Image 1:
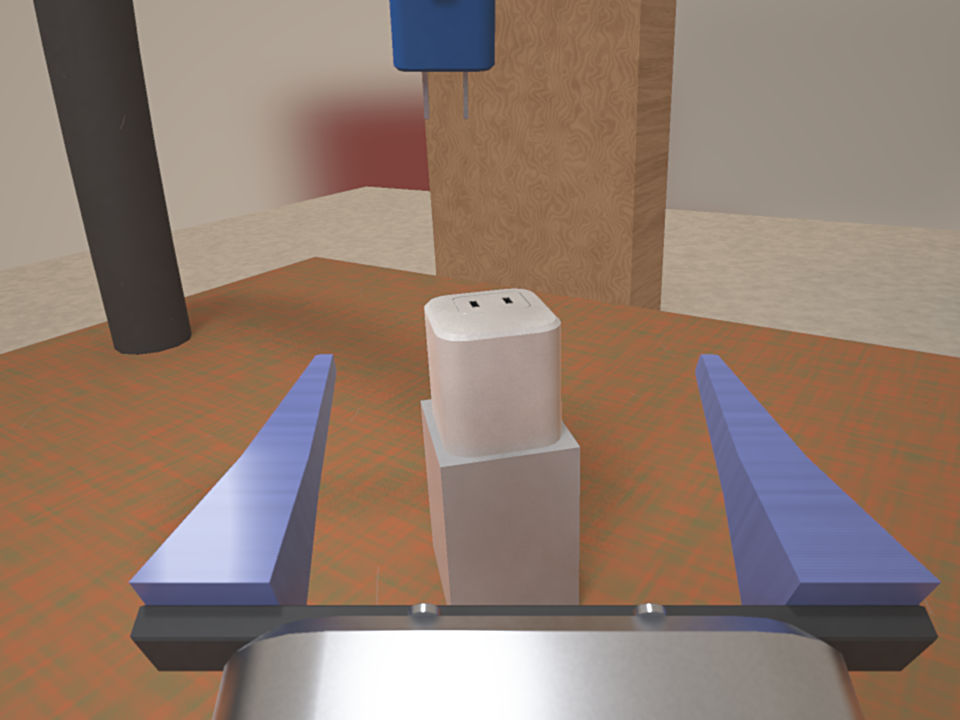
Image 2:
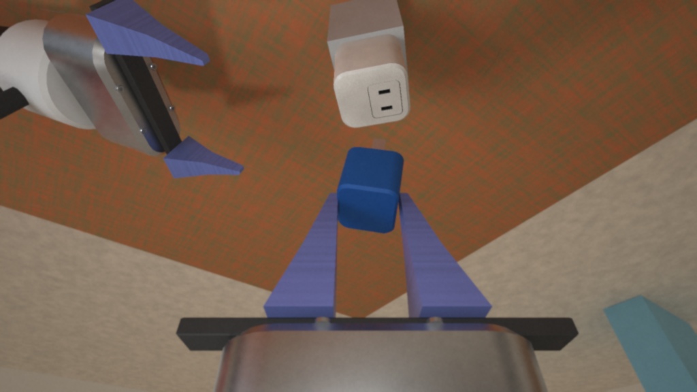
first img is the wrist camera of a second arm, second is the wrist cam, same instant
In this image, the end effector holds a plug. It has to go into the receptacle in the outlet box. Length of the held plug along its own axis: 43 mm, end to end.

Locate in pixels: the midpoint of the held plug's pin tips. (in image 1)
(446, 117)
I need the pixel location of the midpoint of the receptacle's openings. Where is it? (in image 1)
(490, 302)
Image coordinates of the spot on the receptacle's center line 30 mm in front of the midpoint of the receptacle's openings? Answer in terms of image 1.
(487, 222)
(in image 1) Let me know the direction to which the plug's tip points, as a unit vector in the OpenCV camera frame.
[0.01, 0.83, 0.55]
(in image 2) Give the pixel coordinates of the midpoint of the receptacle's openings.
(385, 100)
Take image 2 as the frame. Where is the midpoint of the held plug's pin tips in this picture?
(379, 149)
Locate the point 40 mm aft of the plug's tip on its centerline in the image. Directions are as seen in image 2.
(367, 207)
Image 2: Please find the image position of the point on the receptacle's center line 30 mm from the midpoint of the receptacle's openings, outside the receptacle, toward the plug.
(389, 126)
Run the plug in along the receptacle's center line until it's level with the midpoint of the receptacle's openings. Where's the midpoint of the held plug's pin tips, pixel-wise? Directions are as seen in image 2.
(373, 84)
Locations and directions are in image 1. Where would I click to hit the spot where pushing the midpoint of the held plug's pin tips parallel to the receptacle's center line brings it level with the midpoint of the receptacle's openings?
(458, 311)
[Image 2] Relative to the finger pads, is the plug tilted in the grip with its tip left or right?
right
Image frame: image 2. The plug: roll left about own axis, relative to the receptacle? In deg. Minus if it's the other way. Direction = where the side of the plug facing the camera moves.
-12
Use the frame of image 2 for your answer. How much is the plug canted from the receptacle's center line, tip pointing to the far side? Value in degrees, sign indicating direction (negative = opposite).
-1
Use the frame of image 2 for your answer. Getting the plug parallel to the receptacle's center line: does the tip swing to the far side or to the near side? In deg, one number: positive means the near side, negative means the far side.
-1
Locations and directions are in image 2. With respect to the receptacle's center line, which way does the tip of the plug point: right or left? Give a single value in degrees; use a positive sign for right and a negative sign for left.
11
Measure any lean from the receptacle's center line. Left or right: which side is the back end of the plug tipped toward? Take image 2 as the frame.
Left
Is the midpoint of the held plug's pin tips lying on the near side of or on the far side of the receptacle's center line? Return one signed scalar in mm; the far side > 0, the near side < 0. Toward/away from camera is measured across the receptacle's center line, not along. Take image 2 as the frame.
-13.1
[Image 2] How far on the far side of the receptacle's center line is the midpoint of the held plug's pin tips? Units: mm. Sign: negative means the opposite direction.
-13.1
